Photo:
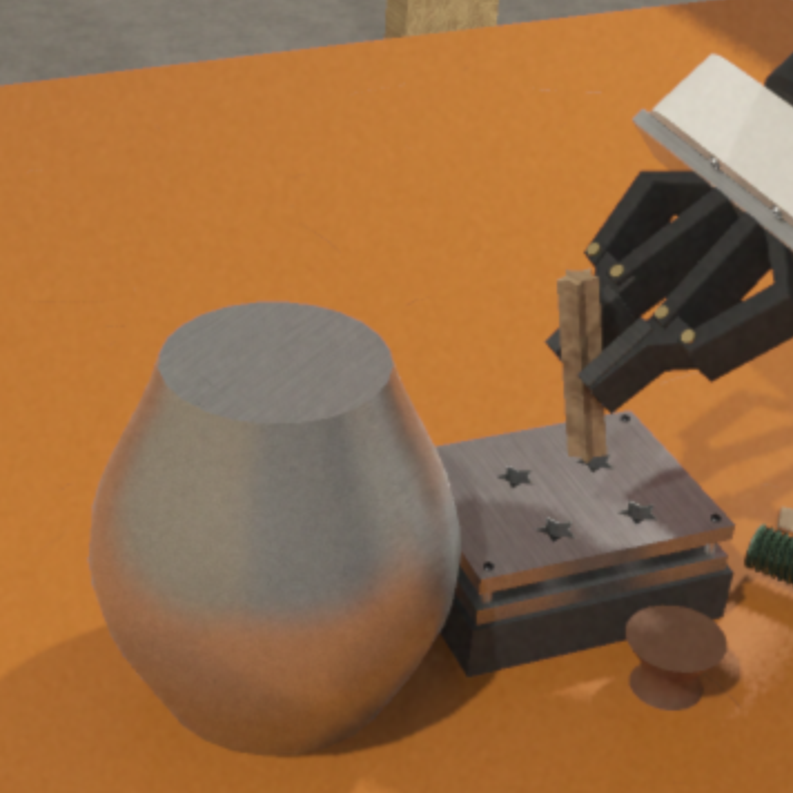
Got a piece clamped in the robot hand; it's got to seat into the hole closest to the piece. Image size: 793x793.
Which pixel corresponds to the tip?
[587, 452]
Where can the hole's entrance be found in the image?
[556, 529]
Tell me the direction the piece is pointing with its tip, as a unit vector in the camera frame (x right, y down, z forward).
[0.13, 0.82, 0.56]
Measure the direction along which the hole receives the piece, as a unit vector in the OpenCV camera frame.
[-0.03, 0.78, 0.62]
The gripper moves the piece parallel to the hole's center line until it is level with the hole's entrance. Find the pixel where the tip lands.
[576, 525]
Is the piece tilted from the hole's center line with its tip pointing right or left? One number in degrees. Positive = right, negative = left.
10.1
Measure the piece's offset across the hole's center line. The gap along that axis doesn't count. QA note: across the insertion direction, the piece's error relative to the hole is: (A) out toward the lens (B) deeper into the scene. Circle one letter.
B
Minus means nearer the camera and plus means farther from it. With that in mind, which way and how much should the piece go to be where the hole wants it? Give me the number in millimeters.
-4.3 mm
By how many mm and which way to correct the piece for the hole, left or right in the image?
7.0 mm left
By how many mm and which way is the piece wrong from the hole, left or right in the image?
7.0 mm right
